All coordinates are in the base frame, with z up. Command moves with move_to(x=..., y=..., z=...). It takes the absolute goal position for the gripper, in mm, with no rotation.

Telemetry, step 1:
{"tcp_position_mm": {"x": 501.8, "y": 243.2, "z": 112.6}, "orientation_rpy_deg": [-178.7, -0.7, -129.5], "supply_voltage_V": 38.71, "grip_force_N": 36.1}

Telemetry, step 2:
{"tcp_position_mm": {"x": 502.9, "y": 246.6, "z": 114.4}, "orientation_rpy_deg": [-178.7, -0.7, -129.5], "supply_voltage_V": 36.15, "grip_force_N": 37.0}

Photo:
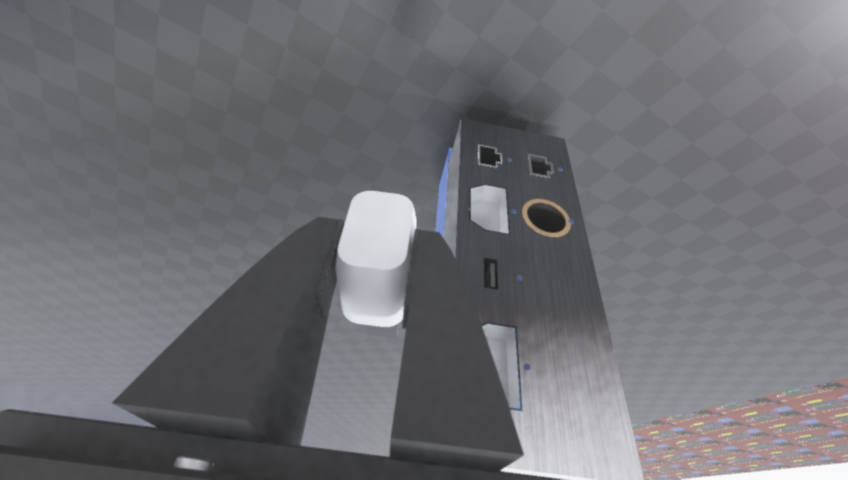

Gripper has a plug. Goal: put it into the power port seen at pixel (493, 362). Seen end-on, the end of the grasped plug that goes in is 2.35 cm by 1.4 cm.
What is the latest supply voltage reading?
36.15 V

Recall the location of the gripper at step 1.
{"x": 501.8, "y": 243.2, "z": 112.6}

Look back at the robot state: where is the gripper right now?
{"x": 502.9, "y": 246.6, "z": 114.4}
